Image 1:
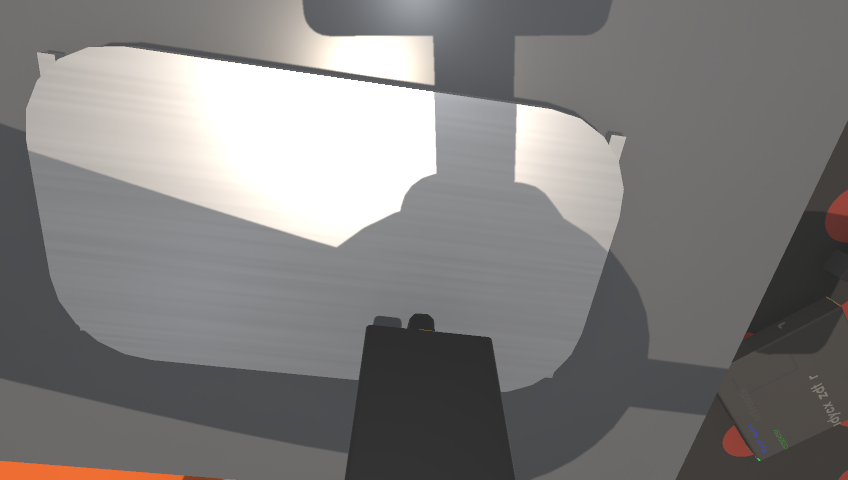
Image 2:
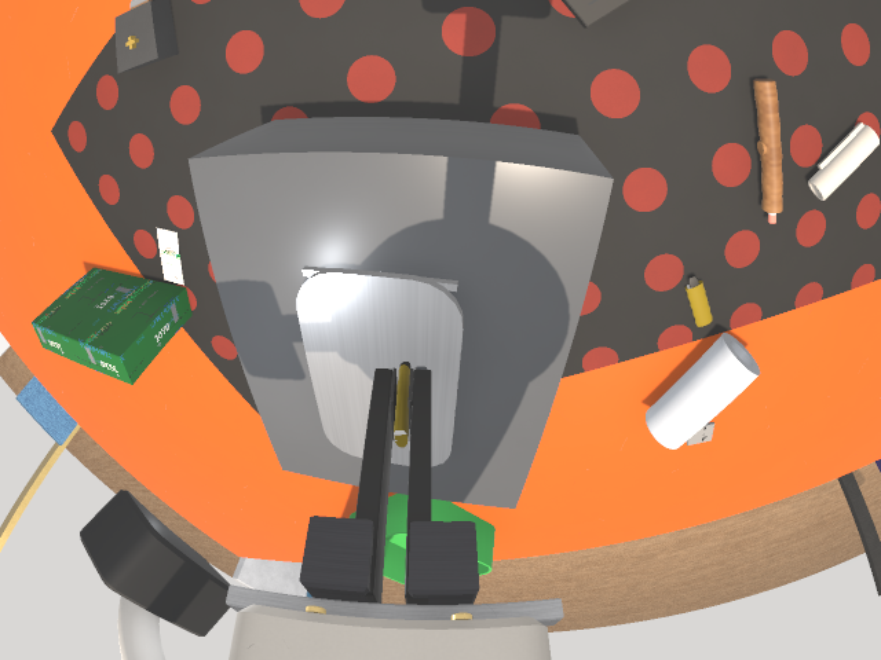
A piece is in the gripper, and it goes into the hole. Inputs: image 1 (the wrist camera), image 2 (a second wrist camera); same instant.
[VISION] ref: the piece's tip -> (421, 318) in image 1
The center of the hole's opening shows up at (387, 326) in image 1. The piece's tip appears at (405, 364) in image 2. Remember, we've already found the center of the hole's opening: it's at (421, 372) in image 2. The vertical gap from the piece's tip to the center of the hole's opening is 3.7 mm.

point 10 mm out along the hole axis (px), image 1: (385, 354)
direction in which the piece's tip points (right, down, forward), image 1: [0.00, -0.53, 0.85]
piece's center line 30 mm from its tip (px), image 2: (401, 423)
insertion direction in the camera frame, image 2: [0.14, -0.62, 0.77]
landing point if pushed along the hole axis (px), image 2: (407, 358)
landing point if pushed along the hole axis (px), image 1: (420, 308)
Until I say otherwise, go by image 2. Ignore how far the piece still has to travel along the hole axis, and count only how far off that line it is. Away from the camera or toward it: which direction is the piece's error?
Toward the camera.
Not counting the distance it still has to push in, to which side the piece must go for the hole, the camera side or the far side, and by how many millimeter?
To the far side, 5.5 mm.
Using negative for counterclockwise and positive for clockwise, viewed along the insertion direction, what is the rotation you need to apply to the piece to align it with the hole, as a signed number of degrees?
+4°
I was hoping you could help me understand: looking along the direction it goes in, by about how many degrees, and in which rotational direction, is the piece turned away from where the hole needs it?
4° counterclockwise
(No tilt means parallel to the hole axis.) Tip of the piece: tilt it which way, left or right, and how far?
9° to the right
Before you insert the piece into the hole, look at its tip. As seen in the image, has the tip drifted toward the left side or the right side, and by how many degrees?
The left side, 9 degrees
